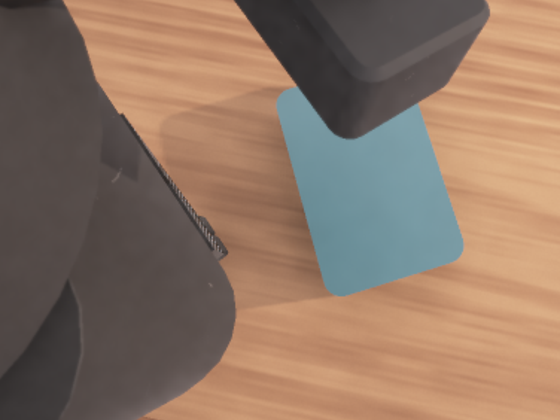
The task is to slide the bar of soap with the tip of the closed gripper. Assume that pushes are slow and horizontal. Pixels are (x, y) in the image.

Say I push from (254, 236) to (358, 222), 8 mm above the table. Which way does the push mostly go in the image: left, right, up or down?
right

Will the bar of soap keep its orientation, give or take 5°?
No.
